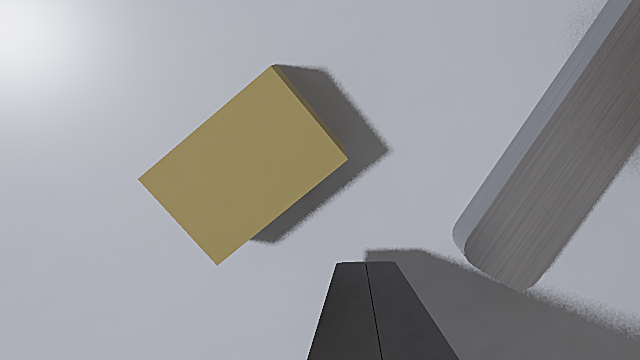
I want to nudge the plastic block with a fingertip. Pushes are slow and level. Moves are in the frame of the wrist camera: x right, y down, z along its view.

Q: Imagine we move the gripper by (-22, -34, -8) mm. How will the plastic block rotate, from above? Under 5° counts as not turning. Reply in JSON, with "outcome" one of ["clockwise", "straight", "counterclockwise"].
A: {"outcome": "counterclockwise"}

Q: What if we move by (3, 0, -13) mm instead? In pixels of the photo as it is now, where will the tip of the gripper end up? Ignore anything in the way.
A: (387, 287)

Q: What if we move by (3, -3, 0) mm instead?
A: (381, 262)
